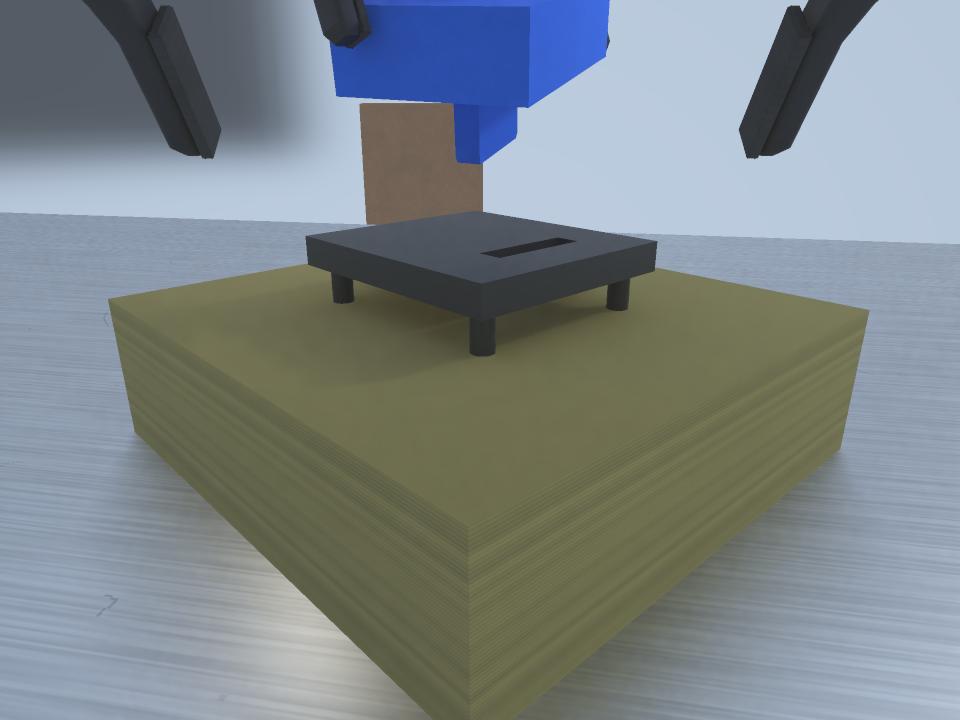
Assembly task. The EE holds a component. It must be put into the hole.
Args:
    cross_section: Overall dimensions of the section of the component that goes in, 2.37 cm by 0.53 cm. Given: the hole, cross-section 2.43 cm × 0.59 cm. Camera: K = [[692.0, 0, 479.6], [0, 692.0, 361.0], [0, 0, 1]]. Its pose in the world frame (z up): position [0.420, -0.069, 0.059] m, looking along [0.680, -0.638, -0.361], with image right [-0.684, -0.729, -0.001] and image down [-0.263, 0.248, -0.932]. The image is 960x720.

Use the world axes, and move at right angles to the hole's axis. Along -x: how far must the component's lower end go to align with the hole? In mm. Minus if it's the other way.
14.6
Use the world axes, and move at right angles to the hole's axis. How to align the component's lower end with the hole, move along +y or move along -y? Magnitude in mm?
+y, 1.5 mm
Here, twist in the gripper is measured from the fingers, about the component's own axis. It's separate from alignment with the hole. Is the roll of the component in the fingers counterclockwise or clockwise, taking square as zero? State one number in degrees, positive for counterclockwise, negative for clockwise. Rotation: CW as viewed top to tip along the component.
23
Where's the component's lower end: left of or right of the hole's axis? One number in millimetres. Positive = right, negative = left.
-9.4
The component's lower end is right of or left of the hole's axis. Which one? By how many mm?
left, 9.4 mm
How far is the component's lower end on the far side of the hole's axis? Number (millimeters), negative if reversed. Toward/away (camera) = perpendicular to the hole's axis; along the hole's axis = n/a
11.3
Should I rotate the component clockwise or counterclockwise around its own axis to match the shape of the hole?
clockwise
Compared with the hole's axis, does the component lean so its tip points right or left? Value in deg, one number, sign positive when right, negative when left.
1
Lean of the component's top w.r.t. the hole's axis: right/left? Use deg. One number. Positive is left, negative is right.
1
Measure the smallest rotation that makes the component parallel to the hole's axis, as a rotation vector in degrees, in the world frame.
[8, 7, 0]
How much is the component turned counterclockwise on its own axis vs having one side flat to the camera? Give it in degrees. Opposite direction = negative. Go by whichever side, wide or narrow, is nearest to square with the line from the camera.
-21
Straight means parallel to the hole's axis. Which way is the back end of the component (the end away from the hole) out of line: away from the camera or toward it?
Toward it
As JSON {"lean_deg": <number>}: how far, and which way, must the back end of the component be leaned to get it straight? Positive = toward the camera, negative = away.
{"lean_deg": -10}
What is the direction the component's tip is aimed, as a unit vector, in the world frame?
[0.12, -0.14, -0.98]
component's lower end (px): (488, 149)
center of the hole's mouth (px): (530, 247)
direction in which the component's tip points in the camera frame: [0.02, 0.85, 0.52]
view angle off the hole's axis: 78 deg
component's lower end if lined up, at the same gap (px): (532, 154)
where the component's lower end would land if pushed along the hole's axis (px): (488, 236)
